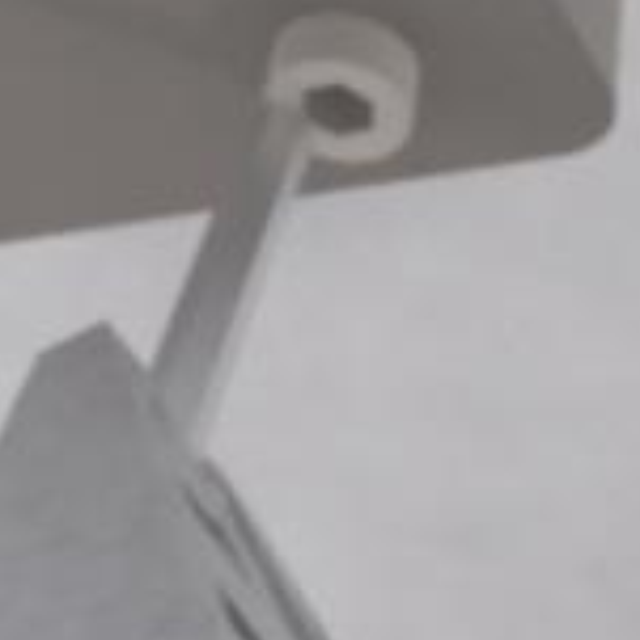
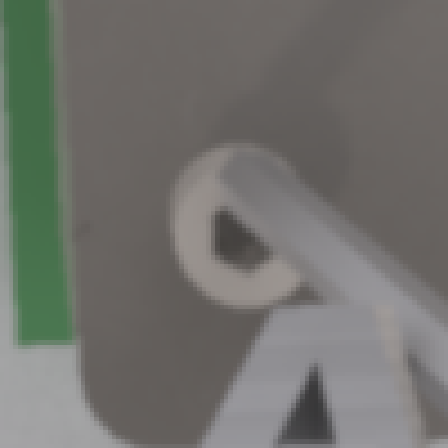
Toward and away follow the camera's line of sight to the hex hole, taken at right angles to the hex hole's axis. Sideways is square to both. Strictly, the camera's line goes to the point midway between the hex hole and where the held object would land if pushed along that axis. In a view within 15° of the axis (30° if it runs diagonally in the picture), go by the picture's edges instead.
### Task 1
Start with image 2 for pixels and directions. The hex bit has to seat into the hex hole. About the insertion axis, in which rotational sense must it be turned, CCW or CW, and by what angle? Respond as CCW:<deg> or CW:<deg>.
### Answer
CW:16

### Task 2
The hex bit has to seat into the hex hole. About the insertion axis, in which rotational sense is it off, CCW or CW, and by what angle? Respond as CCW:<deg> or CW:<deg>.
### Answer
CCW:16

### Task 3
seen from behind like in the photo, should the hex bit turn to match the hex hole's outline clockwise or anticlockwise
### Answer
clockwise

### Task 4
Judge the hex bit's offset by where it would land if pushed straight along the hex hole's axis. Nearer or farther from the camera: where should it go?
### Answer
farther

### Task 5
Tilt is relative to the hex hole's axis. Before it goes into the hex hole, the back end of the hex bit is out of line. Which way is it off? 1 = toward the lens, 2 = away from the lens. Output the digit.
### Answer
2

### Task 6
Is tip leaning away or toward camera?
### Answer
toward

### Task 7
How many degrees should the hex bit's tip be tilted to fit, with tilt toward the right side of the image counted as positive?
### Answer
10°
